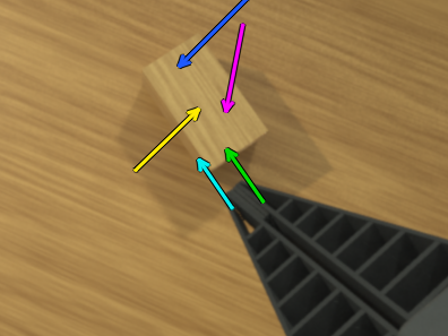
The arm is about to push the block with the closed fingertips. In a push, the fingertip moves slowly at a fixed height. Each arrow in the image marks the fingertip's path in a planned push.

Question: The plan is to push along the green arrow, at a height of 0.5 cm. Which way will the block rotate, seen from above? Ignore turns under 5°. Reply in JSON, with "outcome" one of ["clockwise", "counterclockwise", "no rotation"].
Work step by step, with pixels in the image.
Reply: The push goes from (263, 201) to (227, 150).
In the image, it goes mostly up.
The center of mass is at (201, 106). Projected to the push's height, it's at (199, 110).
The push's line passes through the center of mass.
Pushing up, through the center of mass, slides it with almost no turn.
Answer: {"outcome": "no rotation"}
